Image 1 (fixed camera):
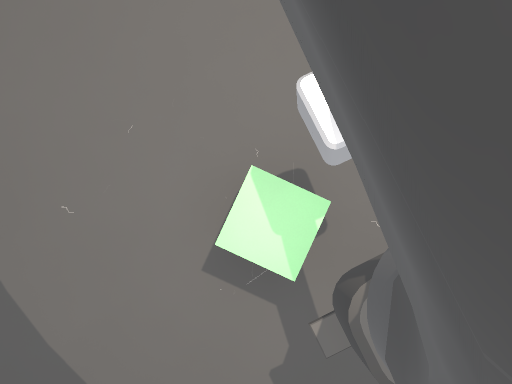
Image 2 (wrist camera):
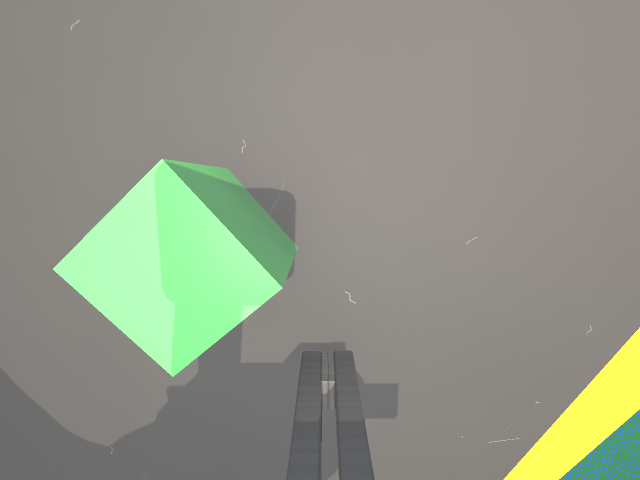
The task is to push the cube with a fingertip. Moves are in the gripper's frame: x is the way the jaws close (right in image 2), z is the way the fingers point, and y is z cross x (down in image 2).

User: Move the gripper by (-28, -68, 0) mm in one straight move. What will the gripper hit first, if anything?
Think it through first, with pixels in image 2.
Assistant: Path of the gripper's tip: (327, 363) to (248, 203)
Height above the table: 10 mm to 10 mm
After 35 mm, a finger hits the cube at (265, 279).
Answer: The cube
